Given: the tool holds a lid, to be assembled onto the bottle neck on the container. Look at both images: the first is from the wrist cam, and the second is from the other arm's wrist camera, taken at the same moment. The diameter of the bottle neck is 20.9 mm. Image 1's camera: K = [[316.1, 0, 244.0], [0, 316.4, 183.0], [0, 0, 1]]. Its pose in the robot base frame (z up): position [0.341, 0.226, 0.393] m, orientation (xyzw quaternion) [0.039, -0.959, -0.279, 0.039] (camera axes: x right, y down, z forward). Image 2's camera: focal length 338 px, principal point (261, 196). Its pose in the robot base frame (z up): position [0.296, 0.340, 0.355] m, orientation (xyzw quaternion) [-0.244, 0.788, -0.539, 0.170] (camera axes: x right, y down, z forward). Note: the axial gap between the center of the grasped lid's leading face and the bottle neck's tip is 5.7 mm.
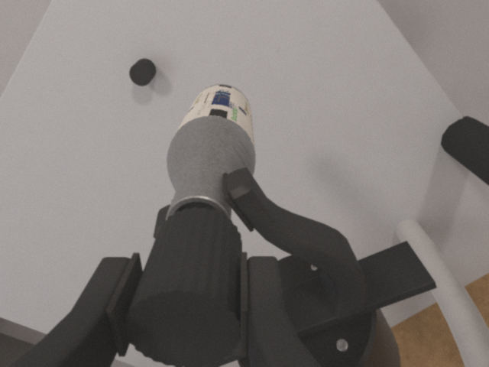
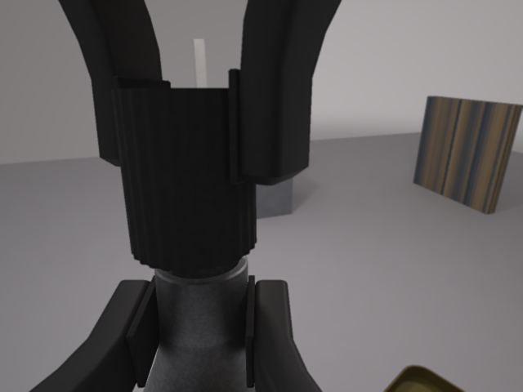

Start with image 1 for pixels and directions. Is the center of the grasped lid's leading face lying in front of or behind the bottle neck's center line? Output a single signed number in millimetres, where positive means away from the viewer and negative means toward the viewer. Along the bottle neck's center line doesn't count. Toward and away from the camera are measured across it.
2.5
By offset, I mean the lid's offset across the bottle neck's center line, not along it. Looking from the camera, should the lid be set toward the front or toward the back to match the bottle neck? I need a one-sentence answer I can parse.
It should be set toward the front.
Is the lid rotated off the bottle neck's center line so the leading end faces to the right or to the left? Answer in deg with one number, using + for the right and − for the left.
0
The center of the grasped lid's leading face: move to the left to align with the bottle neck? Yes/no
yes
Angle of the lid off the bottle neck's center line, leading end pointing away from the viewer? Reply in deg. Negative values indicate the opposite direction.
-1
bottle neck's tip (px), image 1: (198, 224)
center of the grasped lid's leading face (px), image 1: (199, 242)
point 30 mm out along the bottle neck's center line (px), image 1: (182, 297)
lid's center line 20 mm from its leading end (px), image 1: (190, 293)
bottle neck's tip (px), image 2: (201, 260)
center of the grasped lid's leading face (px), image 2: (196, 241)
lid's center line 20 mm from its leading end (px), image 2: (189, 148)
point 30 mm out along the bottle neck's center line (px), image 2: (195, 125)
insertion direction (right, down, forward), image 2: [0.00, 0.96, 0.26]
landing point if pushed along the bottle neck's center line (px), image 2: (197, 266)
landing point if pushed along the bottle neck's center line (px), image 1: (201, 231)
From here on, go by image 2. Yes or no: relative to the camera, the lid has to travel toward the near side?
No
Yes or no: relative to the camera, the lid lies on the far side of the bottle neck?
No
